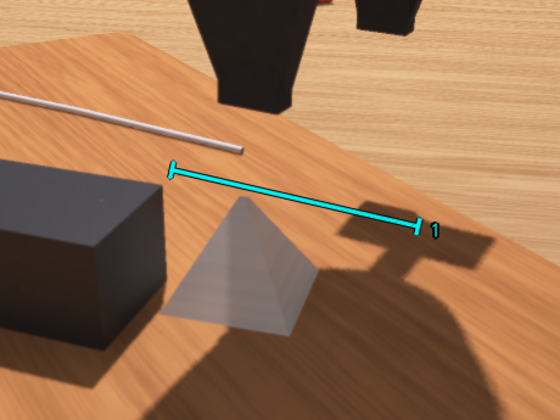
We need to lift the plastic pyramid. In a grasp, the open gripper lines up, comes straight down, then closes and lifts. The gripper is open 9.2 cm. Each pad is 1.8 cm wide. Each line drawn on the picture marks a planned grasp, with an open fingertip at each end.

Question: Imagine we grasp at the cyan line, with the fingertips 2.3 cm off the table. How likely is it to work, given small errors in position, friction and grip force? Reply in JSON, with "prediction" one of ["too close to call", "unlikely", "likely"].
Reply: {"prediction": "unlikely"}
